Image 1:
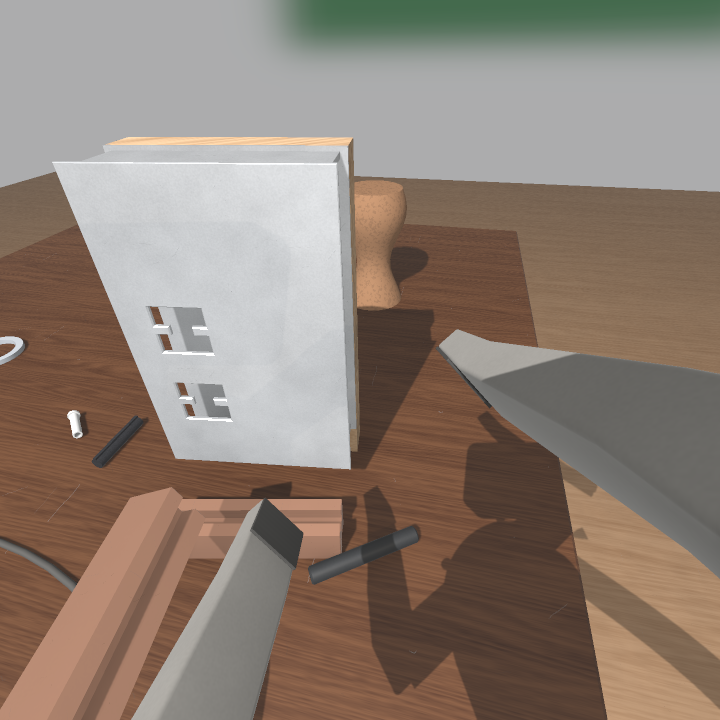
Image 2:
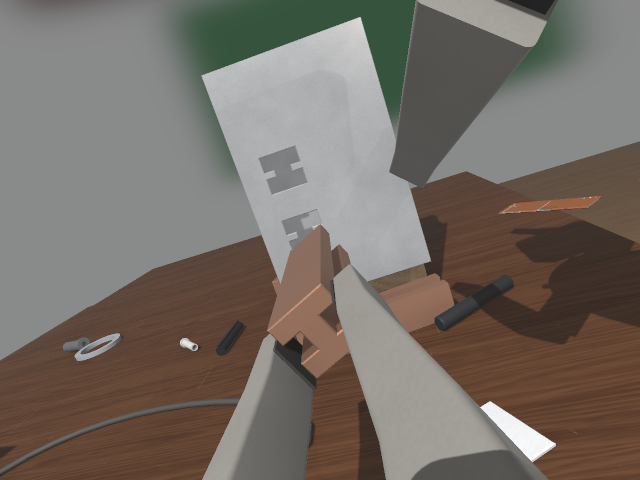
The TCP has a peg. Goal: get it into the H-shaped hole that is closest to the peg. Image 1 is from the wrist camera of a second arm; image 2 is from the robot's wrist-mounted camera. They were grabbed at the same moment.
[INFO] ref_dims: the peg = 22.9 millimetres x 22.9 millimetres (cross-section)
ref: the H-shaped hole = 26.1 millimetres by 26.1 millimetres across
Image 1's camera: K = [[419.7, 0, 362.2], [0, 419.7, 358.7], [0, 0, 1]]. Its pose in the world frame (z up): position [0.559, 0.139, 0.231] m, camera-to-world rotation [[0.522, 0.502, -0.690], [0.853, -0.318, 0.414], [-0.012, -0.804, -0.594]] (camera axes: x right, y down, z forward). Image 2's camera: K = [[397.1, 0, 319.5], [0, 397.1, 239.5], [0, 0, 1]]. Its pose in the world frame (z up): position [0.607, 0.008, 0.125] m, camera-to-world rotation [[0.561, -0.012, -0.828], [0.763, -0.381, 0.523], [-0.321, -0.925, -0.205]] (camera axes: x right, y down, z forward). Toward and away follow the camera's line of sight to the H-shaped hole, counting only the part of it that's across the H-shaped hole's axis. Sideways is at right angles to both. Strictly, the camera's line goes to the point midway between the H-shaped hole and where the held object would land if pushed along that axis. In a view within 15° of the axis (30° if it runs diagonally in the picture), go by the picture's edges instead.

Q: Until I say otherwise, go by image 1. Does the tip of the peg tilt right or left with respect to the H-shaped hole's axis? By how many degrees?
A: 0°

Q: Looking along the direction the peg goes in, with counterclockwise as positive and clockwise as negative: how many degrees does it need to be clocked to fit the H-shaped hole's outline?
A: -24°
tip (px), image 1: (169, 507)
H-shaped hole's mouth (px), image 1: (203, 402)
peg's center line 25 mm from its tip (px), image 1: (139, 564)
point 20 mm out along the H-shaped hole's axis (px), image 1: (188, 428)
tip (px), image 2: (319, 252)
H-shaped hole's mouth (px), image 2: (305, 232)
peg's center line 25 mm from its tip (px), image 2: (319, 264)
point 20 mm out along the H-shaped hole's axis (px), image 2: (304, 238)
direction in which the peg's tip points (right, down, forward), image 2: [0.00, -0.22, 0.98]
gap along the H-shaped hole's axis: 64.5 mm
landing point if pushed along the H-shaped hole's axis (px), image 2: (319, 230)
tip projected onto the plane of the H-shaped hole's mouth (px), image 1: (221, 405)

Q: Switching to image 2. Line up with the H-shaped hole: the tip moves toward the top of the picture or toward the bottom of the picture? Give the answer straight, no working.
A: down
